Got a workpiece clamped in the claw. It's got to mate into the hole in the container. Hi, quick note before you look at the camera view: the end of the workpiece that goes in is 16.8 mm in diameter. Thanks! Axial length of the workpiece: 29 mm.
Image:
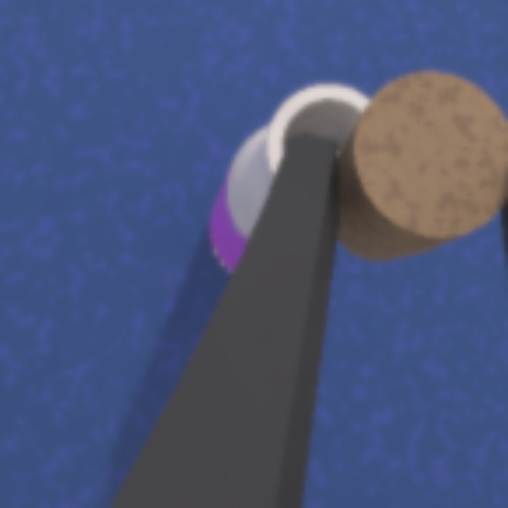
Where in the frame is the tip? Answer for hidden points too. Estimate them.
(377, 207)
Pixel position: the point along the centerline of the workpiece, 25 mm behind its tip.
(427, 160)
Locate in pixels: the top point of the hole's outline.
(332, 98)
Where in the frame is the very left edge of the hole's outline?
(282, 143)
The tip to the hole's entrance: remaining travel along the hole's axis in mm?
37 mm
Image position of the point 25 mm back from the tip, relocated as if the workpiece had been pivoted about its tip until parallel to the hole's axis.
(428, 173)
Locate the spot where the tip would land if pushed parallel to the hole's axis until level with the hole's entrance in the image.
(329, 239)
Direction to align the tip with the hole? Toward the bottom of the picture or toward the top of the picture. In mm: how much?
up, 16 mm
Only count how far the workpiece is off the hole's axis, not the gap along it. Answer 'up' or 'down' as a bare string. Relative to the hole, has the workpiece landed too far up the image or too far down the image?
down
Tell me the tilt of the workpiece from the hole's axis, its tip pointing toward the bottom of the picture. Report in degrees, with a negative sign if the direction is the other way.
3
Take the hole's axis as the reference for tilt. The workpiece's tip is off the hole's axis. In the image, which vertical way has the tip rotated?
Down
